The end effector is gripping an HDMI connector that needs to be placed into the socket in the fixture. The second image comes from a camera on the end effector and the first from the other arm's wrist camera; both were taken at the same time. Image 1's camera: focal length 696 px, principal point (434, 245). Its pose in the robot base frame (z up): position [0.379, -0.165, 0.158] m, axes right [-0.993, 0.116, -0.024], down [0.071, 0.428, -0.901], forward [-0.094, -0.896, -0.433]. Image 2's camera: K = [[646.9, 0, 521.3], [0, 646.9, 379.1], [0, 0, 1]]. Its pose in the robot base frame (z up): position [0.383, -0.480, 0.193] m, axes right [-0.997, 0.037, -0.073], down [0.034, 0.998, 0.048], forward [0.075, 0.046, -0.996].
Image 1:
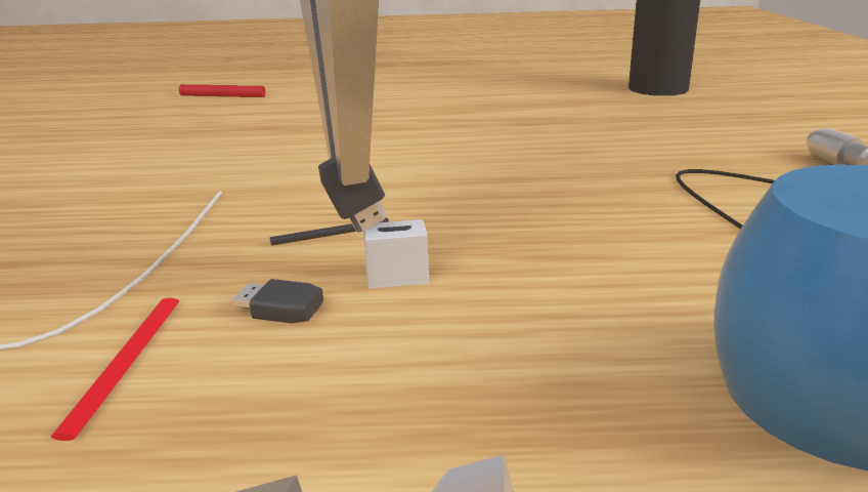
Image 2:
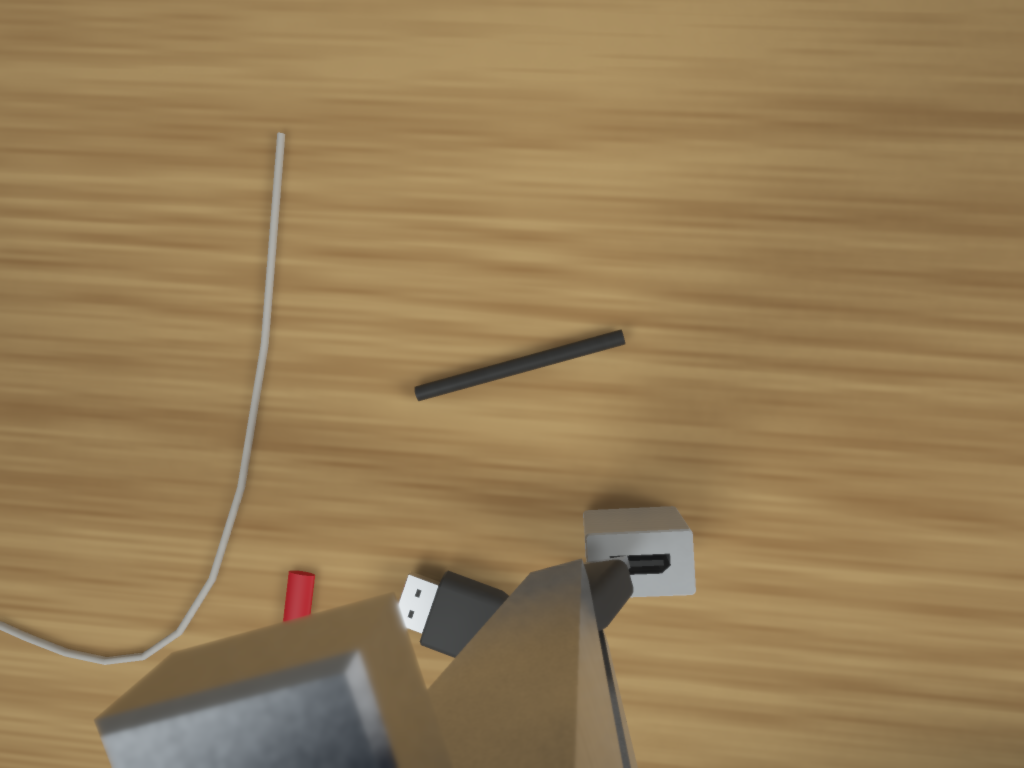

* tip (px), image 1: (372, 224)
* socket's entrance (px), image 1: (394, 228)
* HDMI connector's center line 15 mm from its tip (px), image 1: (356, 193)
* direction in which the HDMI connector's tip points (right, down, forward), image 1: [0.39, 0.81, 0.45]
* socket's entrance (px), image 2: (640, 564)
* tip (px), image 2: (602, 569)
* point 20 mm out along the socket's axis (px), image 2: (650, 596)
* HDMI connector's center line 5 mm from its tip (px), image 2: (595, 576)
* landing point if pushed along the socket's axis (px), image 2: (601, 565)
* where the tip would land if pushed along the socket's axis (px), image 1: (372, 230)

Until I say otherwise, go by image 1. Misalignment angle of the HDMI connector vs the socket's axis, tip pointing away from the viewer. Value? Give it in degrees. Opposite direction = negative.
1

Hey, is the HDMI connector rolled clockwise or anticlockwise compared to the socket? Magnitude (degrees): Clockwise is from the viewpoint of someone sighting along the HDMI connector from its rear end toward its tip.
anticlockwise, 13°

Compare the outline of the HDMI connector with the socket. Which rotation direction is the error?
Counterclockwise

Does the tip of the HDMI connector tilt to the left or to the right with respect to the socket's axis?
right
